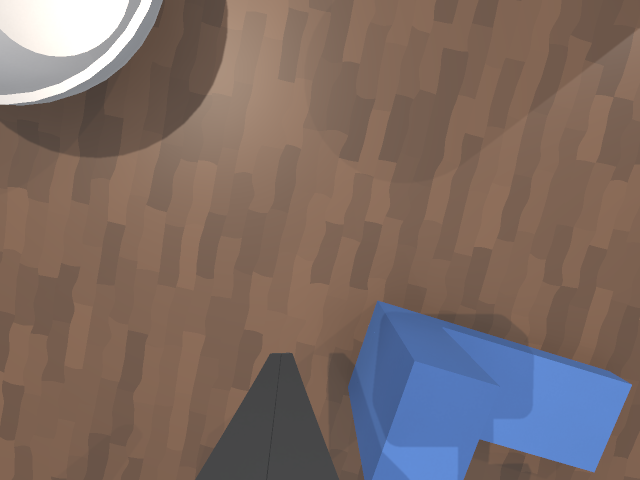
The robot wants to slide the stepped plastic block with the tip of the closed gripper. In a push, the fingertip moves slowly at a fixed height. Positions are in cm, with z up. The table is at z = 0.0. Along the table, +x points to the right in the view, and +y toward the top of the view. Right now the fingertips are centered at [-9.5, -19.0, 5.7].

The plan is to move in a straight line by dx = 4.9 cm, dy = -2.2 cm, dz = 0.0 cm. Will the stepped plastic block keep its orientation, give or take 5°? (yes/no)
yes

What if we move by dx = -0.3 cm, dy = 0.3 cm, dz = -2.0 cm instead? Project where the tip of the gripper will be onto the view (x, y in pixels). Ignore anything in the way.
[278, 327]

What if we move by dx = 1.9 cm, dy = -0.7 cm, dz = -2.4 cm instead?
[340, 350]

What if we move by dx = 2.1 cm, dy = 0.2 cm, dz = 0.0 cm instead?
[352, 354]

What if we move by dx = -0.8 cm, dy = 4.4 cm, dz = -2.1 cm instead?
[261, 212]

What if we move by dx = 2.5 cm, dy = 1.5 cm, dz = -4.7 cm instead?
[351, 276]

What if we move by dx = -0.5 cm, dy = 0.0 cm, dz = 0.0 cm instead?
[264, 361]

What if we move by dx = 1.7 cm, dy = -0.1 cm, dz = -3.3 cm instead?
[332, 326]
